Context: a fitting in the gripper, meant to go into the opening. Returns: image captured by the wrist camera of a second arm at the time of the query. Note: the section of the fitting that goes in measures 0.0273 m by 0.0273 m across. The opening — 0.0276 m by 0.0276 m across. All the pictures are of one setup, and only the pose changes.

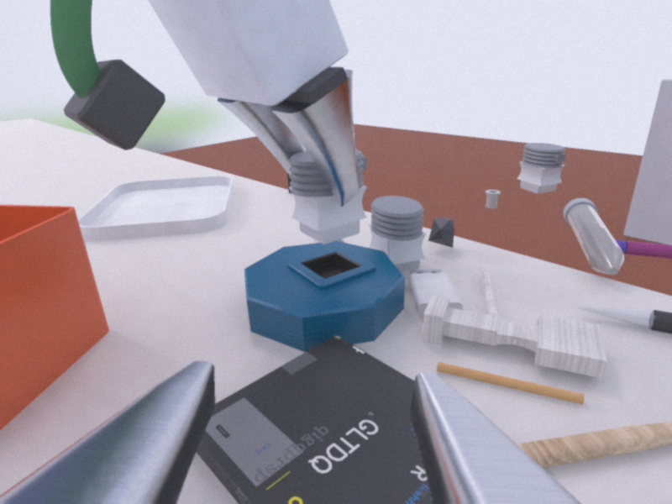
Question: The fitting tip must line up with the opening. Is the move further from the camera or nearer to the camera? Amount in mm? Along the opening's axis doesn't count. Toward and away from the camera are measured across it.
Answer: 0.0 mm
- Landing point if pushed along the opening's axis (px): (330, 264)

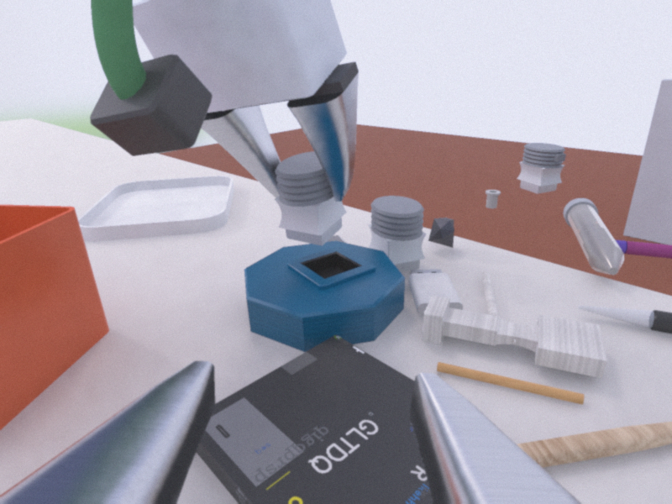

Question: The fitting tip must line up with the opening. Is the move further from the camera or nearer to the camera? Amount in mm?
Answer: Nearer, 16.1 mm
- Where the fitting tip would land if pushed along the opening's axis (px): (316, 254)

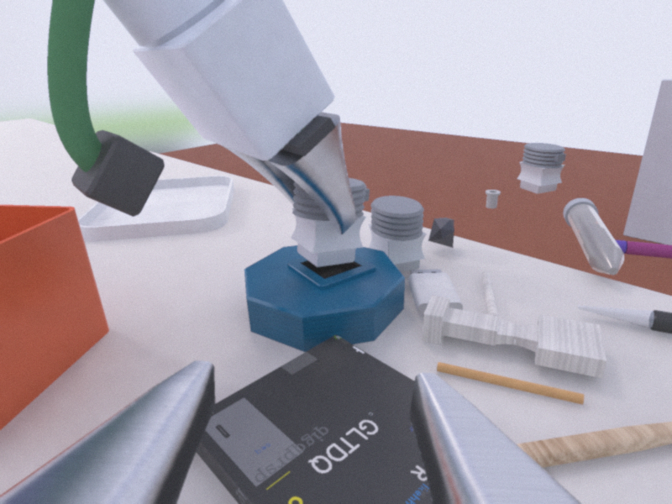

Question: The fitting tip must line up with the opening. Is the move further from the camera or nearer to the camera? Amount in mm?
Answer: Nearer, 0.6 mm
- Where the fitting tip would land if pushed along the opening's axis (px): (325, 264)

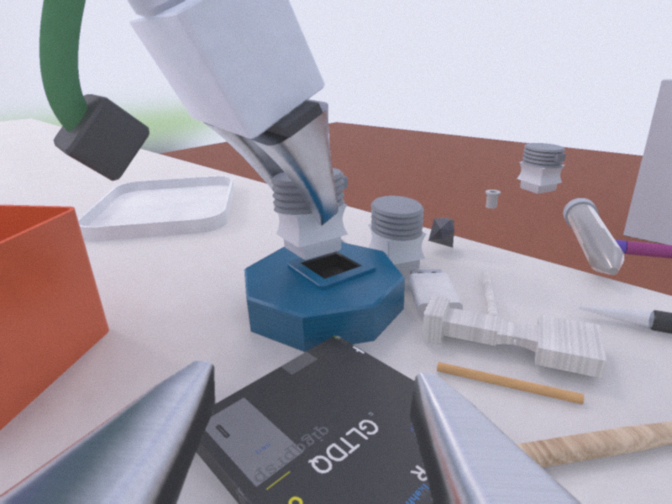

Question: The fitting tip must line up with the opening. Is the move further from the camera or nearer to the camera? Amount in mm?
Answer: Nearer, 6.3 mm
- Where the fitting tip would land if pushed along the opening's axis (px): (313, 261)

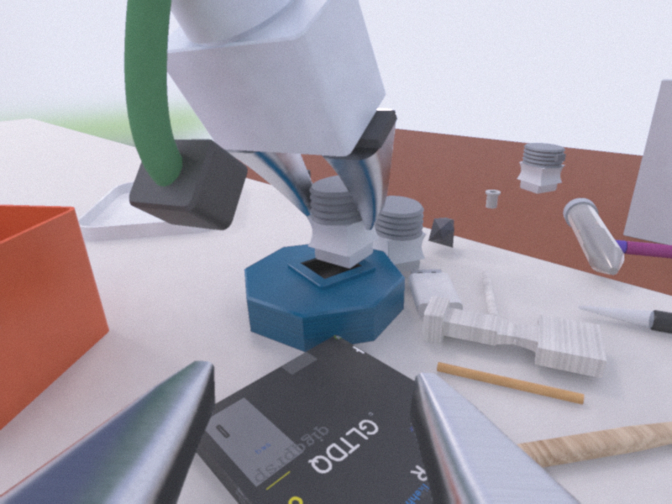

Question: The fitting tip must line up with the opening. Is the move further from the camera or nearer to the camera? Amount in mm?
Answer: Nearer, 5.4 mm
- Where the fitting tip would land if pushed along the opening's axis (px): (344, 260)

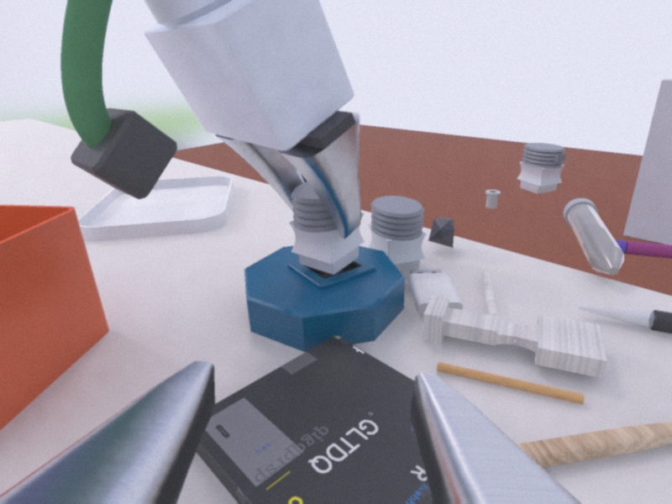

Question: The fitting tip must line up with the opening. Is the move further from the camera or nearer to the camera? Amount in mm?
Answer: Further, 2.0 mm
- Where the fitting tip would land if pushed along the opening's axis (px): (329, 265)

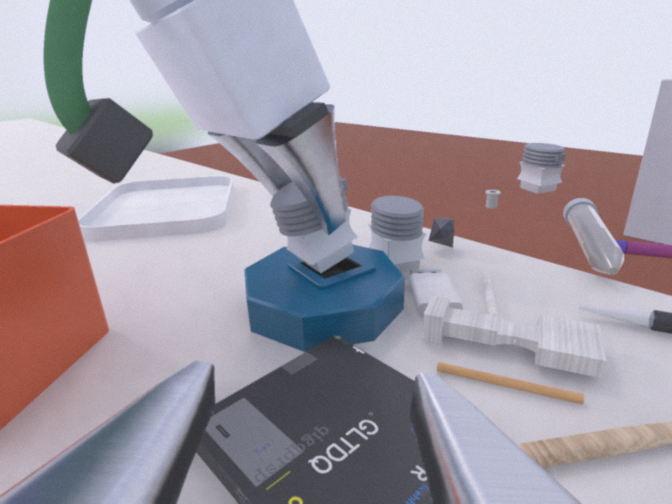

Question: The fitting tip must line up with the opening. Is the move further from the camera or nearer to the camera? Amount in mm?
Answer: Nearer, 2.5 mm
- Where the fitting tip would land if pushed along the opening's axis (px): (326, 262)

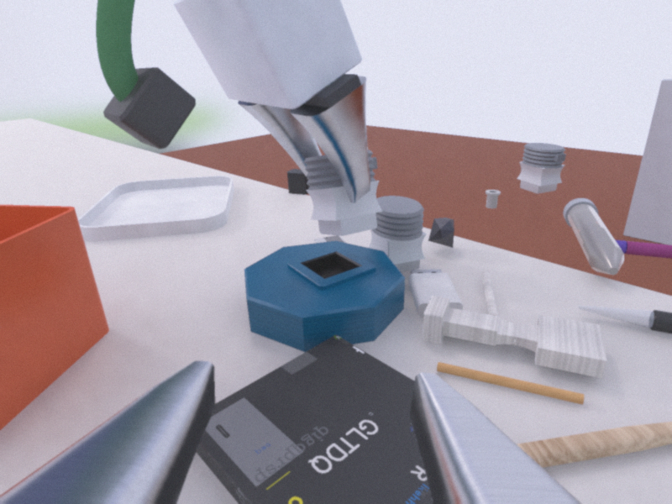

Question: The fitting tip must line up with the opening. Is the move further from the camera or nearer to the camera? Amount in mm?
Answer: Nearer, 9.6 mm
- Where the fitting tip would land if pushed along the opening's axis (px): (348, 257)
